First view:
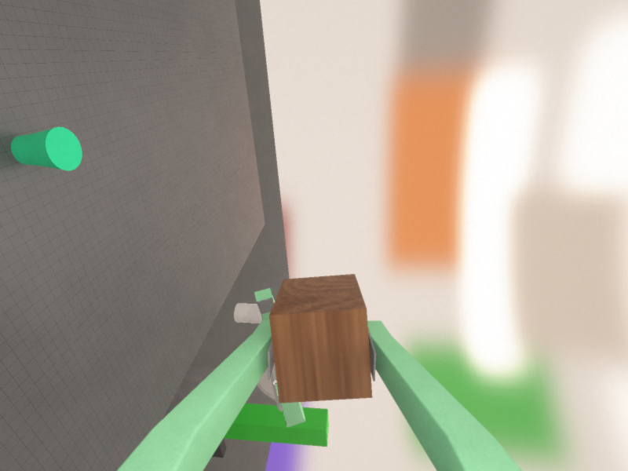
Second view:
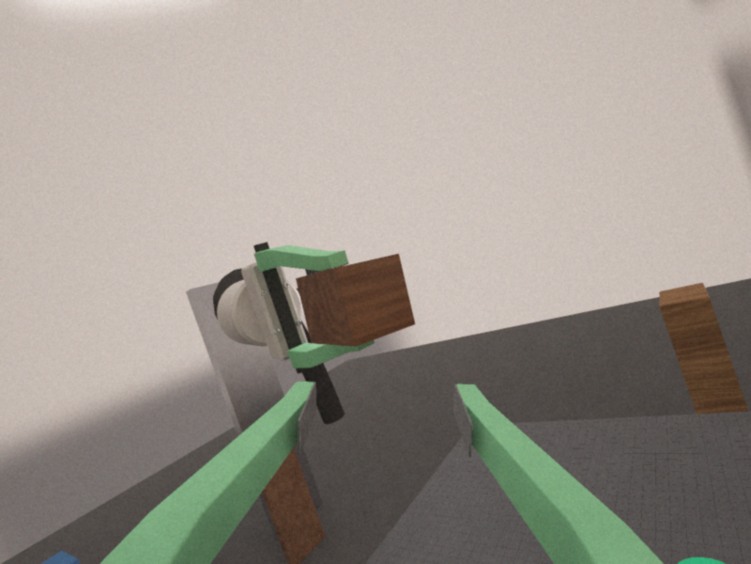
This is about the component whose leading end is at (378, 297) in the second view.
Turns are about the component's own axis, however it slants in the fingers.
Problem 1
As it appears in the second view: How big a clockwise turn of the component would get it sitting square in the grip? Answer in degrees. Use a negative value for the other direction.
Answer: -5.1
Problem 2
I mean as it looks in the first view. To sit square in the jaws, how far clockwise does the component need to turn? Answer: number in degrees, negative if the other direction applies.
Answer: 5.1
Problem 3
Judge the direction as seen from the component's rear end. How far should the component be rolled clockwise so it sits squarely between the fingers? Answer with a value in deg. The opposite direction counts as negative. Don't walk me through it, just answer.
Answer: 5.1
